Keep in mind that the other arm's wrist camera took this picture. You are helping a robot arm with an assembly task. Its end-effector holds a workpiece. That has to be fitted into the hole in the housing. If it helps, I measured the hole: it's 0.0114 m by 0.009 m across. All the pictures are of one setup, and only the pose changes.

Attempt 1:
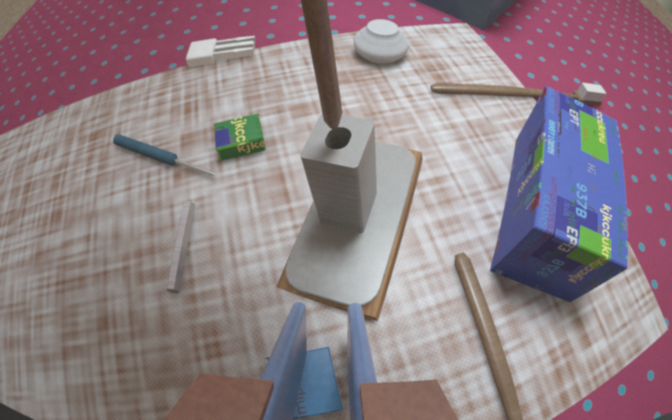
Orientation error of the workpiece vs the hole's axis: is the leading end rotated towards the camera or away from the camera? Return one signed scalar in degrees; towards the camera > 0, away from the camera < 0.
0
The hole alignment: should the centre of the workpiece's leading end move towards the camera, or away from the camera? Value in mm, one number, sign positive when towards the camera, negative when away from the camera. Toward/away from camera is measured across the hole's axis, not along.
-1.5
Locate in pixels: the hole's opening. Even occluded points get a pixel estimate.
(338, 137)
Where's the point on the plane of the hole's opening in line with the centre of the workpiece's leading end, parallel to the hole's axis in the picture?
(337, 141)

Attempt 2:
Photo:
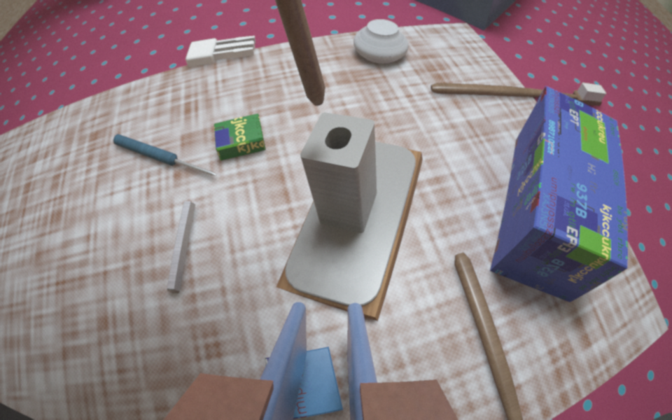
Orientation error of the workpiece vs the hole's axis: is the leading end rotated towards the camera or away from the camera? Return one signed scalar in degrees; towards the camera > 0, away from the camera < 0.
+2
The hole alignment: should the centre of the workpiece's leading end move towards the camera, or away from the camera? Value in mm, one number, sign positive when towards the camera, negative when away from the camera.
-1.1
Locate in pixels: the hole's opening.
(338, 137)
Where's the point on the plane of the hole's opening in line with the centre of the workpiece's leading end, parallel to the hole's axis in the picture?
(326, 142)
